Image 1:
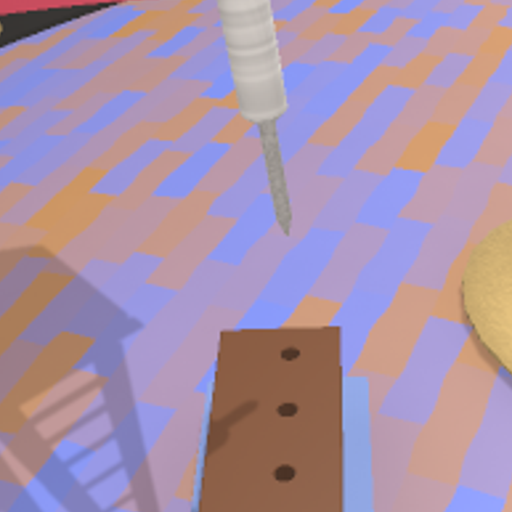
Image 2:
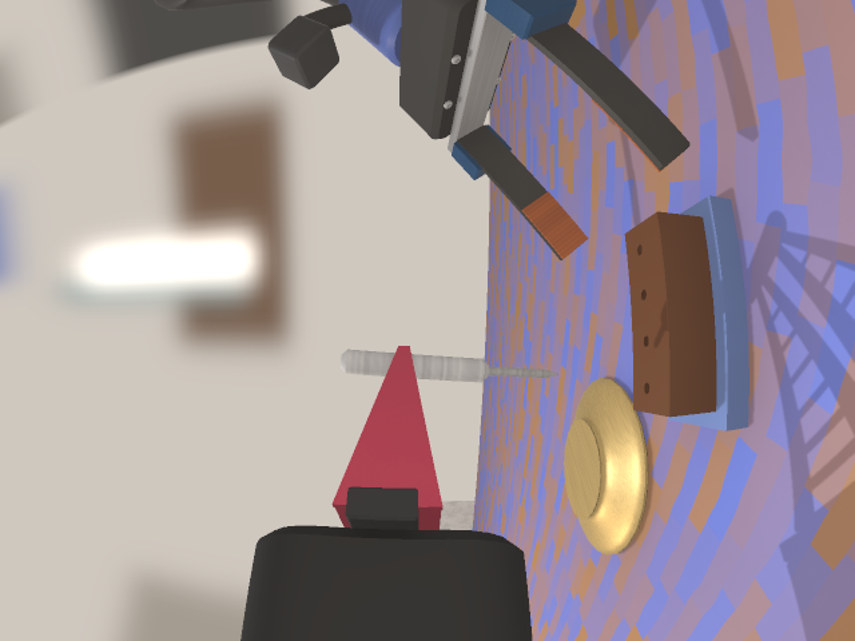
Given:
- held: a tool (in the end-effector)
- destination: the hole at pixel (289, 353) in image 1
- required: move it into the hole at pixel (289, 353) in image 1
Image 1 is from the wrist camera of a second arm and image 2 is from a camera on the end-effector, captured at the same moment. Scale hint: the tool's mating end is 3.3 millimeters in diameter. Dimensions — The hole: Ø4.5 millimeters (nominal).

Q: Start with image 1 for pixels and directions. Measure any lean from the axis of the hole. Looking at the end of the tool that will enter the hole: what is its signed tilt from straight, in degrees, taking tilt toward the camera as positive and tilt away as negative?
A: -3°
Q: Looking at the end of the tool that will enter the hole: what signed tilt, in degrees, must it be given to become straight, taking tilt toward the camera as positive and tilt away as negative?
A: 3°
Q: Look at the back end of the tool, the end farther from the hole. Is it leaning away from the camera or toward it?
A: Toward it
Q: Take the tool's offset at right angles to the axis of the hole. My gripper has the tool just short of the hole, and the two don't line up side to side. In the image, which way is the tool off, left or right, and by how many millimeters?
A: Right, 1.5 mm
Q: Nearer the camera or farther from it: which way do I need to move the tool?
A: Farther from it.
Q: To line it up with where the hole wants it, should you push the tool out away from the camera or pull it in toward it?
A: Push out
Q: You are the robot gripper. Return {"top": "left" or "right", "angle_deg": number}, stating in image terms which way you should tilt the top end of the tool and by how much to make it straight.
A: {"top": "right", "angle_deg": 5}
